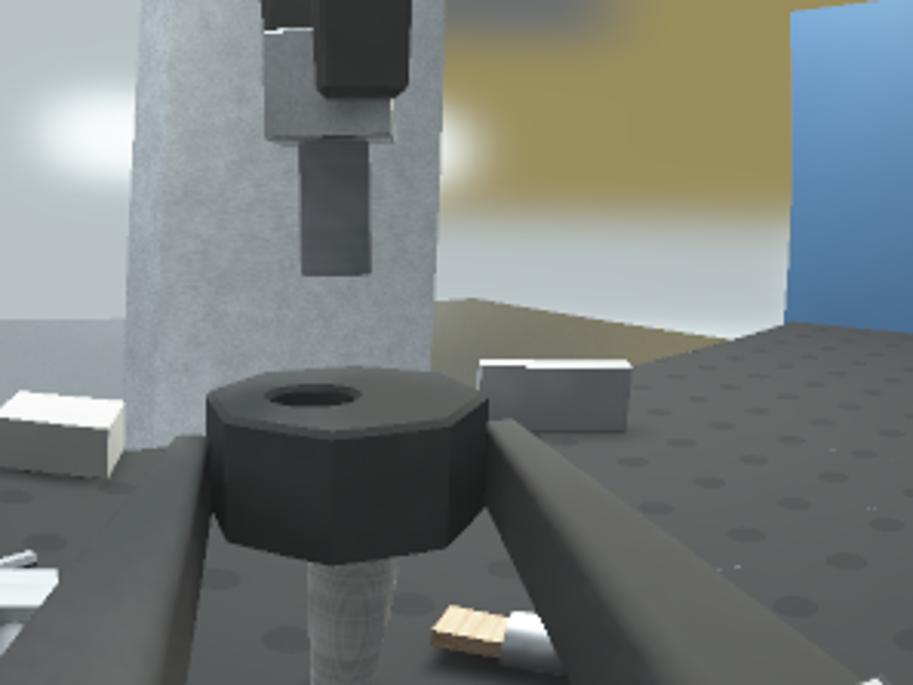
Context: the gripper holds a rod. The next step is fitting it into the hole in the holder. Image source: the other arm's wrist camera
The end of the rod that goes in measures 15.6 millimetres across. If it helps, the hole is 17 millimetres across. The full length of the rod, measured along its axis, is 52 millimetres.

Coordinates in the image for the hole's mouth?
[313, 395]
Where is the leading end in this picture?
[336, 273]
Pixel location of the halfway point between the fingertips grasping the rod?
[333, 109]
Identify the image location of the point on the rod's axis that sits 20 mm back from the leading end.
[334, 183]
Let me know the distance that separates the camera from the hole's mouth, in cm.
17.3 cm
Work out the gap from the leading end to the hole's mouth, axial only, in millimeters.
22
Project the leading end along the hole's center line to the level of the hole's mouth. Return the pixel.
[336, 371]
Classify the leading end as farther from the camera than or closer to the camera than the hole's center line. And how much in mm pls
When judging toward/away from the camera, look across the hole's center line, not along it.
Hard to tell from this view: somewhere between 18 mm farther and 29 mm farther. A closer look or another angle would help.
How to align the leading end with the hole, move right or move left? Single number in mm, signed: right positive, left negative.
-5
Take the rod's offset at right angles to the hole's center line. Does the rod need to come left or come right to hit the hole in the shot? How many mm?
Left, 5 mm
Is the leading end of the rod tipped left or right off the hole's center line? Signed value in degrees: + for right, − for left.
0.3
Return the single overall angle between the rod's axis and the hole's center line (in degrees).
1.2
